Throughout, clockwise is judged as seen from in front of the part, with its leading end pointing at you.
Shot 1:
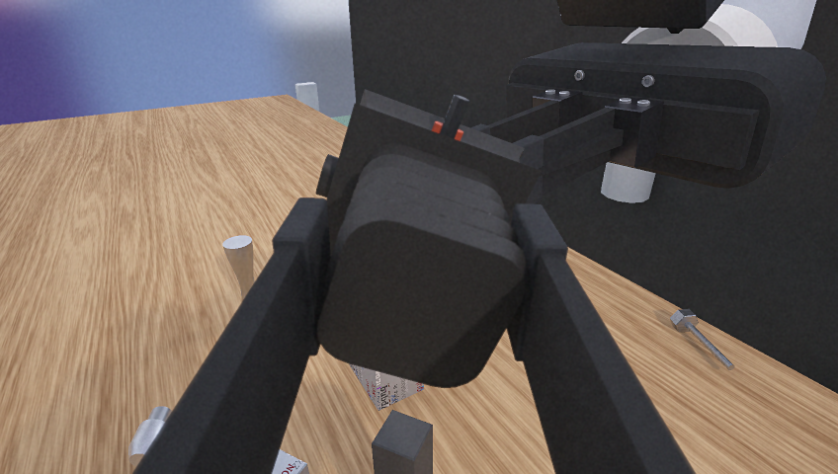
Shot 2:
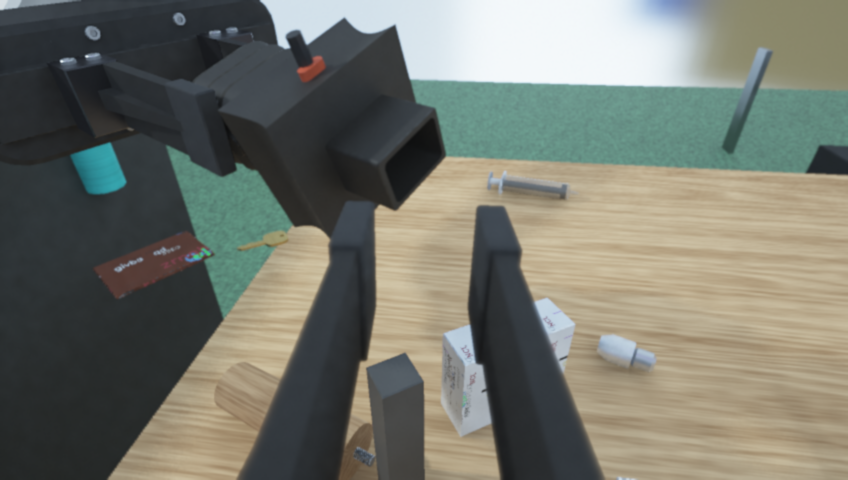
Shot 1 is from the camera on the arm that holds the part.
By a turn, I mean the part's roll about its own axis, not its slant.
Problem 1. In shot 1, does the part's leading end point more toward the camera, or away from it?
Away
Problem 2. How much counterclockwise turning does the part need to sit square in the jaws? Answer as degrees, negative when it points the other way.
-18
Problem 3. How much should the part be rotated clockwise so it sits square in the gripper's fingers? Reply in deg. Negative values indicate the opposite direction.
18
